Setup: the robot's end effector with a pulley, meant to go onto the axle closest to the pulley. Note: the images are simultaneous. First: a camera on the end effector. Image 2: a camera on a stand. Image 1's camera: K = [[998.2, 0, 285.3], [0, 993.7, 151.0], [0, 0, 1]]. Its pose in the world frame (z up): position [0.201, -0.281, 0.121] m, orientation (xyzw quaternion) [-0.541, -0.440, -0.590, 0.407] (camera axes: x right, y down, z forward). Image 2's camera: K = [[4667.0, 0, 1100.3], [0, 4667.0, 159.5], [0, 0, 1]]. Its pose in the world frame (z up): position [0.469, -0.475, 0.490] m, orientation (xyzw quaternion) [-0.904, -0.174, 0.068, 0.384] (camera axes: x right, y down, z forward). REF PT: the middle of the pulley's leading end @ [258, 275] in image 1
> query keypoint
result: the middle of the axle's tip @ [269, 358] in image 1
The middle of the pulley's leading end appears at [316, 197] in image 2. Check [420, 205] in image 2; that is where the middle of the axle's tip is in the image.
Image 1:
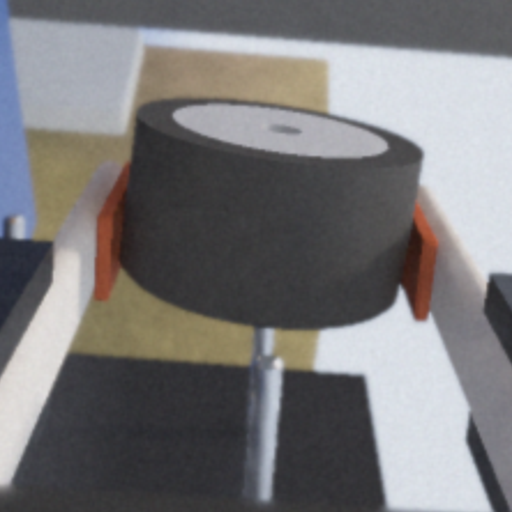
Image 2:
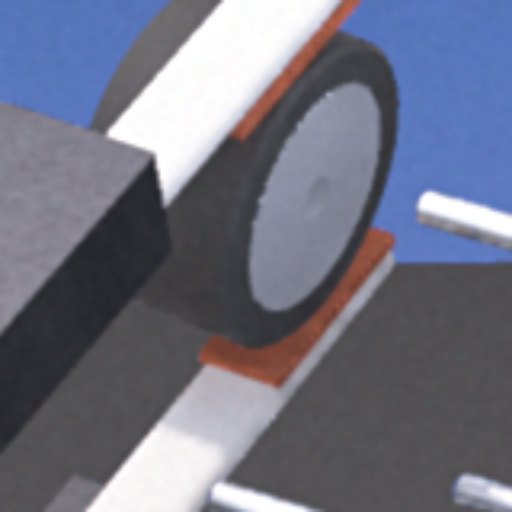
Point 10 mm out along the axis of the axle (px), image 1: [274, 291]
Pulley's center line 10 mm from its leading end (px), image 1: [269, 203]
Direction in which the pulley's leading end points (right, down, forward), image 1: [-0.15, 0.97, 0.21]
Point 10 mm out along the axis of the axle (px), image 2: [340, 182]
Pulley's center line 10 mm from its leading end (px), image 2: [240, 166]
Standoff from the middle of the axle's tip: 12.7 mm
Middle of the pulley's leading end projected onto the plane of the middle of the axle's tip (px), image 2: [417, 227]
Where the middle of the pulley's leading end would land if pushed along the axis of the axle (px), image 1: [251, 361]

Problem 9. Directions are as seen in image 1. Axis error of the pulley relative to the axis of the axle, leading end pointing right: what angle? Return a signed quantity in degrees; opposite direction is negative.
-3.7

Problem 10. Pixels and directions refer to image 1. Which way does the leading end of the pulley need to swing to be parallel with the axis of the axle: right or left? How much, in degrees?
3.7° right

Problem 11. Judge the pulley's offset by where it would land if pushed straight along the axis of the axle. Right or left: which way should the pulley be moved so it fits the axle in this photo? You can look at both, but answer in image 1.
right

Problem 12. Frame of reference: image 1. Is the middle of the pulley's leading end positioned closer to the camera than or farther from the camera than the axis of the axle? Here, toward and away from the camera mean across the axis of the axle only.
Closer

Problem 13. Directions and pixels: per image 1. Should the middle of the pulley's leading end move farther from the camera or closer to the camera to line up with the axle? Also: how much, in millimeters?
1.2 mm farther

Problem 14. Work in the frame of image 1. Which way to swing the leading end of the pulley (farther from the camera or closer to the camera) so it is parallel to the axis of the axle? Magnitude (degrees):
3.8° farther

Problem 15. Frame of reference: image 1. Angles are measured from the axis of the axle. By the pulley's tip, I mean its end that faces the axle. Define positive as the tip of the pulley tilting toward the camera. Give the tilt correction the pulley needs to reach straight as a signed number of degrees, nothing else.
-3.8

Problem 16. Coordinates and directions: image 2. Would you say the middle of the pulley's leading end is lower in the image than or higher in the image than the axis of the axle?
Lower
